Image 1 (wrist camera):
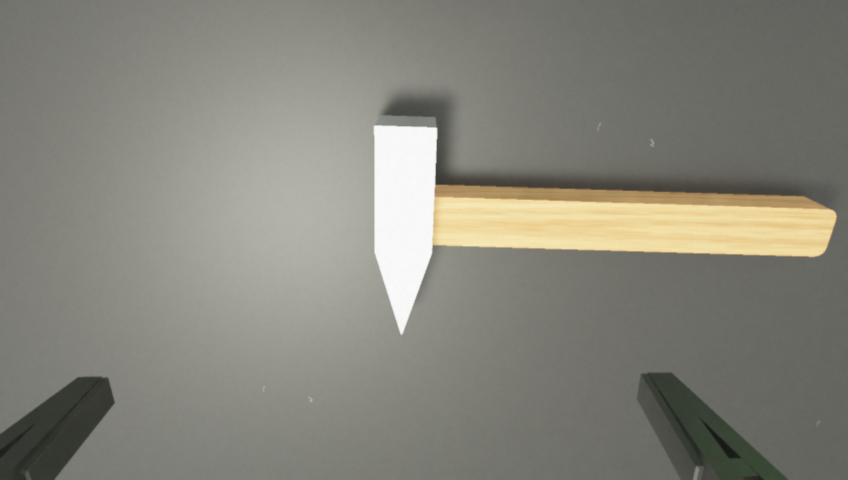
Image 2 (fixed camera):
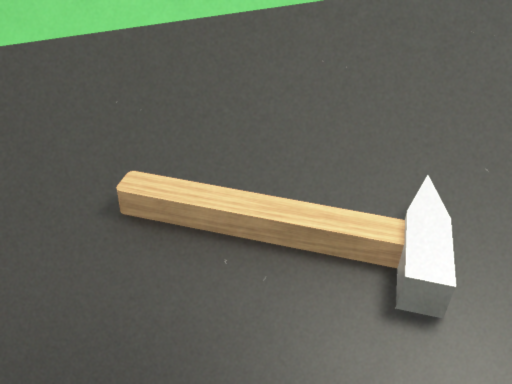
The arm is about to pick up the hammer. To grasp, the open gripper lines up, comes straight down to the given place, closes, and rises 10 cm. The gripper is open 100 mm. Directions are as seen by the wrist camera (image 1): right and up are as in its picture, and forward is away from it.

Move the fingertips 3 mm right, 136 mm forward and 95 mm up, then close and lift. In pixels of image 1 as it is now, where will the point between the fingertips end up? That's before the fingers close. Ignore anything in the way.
(409, 85)

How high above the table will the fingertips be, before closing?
8 mm

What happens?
The fingers miss it, and close on air.

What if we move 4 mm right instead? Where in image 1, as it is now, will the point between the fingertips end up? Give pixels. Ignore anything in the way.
(395, 387)

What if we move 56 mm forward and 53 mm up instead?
(391, 153)

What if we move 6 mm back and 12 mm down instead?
(371, 465)

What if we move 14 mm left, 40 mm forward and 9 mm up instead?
(335, 313)

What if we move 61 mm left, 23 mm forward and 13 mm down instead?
(122, 417)

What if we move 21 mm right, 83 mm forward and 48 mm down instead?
(457, 463)

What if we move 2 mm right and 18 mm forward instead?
(391, 366)

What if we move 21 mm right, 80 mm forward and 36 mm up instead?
(459, 215)
